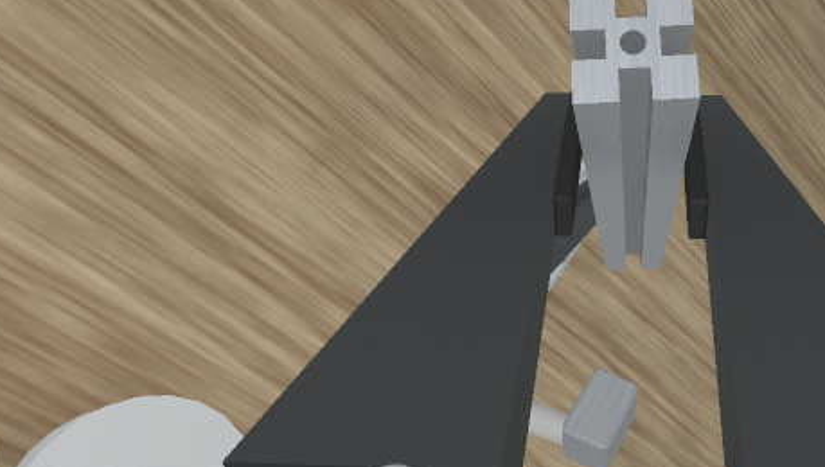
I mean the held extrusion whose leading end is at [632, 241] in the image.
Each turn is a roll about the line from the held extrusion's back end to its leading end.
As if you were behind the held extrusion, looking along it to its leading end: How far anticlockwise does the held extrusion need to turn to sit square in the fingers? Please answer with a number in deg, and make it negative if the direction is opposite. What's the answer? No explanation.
-4.2
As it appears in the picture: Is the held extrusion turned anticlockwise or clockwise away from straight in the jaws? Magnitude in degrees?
Anticlockwise, 4.2°
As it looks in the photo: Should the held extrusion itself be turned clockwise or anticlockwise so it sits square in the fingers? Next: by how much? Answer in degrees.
Clockwise, 4.2°
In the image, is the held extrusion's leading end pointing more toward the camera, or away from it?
Away
